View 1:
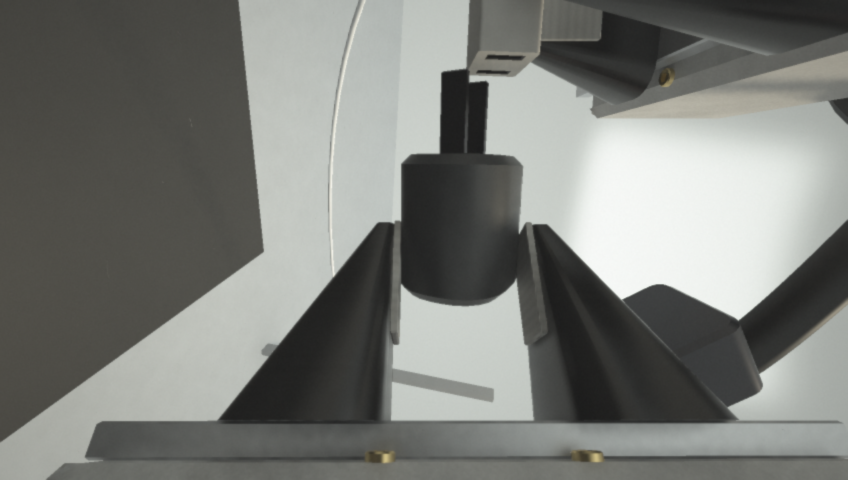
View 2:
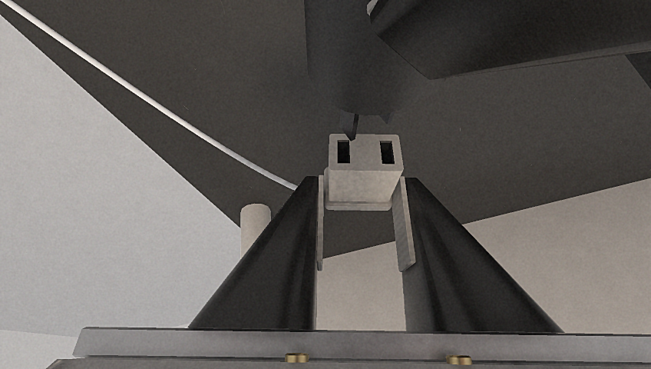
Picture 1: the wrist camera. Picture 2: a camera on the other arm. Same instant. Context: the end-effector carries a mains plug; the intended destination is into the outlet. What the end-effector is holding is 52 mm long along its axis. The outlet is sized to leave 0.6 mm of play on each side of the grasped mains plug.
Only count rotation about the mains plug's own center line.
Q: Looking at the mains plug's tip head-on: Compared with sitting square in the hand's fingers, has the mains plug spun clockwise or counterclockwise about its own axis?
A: Clockwise

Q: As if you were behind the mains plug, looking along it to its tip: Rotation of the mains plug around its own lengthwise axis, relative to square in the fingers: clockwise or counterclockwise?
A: Counterclockwise

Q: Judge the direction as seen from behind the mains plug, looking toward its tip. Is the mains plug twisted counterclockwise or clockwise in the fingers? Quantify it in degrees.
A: 30° counterclockwise
